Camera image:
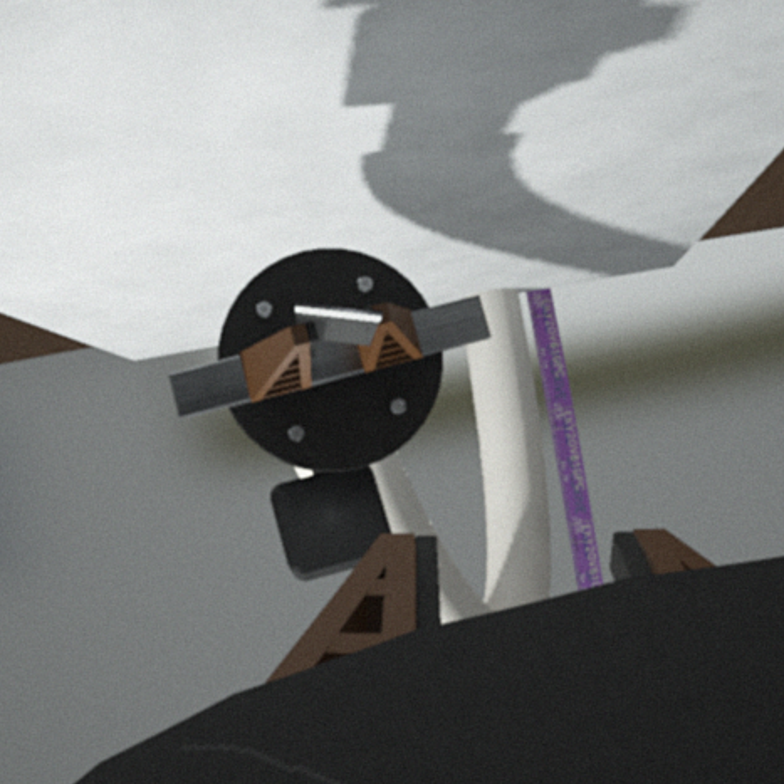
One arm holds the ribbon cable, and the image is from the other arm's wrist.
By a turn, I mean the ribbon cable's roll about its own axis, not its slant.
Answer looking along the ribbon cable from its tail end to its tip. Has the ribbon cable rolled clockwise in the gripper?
No

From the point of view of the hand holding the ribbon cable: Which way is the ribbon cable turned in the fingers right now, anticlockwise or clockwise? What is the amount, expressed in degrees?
Anticlockwise, 21°
